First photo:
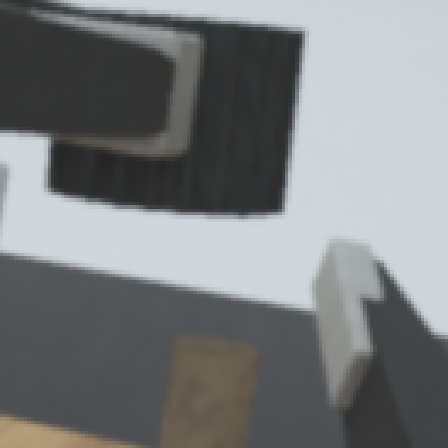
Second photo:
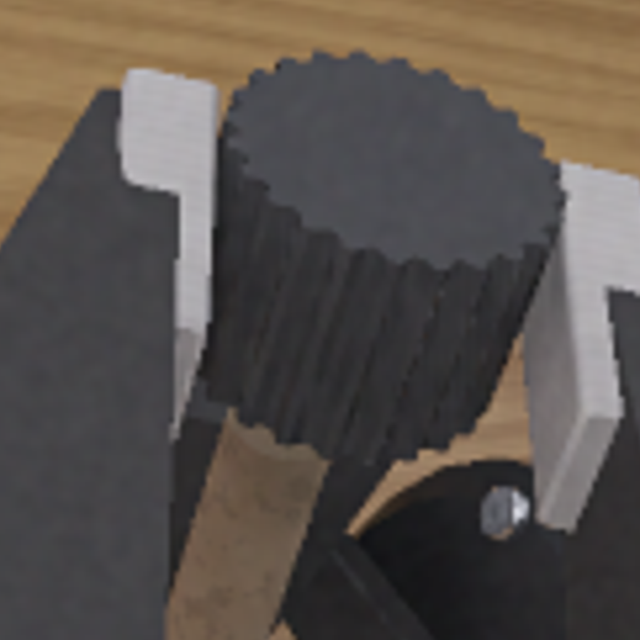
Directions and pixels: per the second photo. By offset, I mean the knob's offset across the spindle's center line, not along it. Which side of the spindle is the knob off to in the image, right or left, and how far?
Right, 2 mm
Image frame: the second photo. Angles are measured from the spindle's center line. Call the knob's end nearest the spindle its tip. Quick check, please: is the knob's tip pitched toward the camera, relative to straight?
No
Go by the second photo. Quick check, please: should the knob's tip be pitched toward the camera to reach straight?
Yes
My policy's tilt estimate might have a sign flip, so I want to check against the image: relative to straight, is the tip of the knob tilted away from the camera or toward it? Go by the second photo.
The tip is tilted away from the camera.
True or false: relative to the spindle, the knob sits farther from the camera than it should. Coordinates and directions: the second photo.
False
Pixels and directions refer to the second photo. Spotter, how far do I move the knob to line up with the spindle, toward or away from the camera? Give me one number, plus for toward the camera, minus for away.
-7 mm
